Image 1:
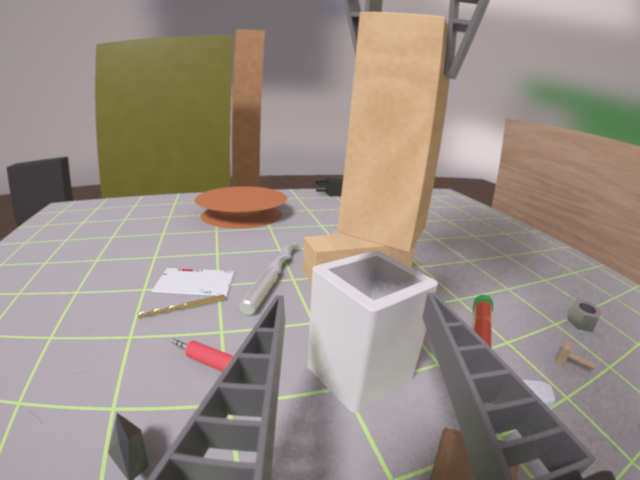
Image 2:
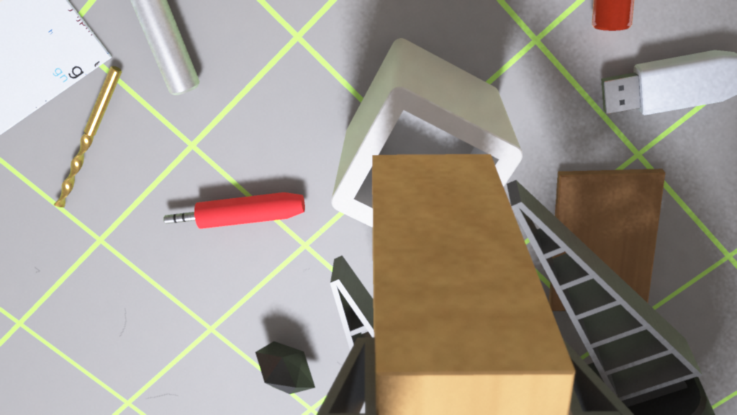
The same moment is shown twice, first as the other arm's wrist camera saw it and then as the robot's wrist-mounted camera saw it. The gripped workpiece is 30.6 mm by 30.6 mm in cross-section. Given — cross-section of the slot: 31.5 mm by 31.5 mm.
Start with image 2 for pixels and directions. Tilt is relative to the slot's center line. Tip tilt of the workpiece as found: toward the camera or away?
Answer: As found, the tip is tilted 1.6° toward the camera.

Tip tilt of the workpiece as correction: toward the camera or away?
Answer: As correction, the tip should be tilted 1.6° away from the camera.

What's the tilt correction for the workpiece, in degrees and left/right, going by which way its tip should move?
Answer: 2.6° right

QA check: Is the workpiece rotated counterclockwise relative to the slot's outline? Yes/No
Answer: Yes

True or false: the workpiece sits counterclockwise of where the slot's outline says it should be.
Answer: True.

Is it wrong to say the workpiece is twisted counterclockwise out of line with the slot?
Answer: No

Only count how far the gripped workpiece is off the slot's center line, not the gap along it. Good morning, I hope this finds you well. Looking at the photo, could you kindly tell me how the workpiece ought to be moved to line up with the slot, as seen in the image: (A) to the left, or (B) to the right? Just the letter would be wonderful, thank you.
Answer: A

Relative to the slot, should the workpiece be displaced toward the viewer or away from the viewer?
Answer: Away from the viewer

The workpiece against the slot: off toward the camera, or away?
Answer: toward the camera
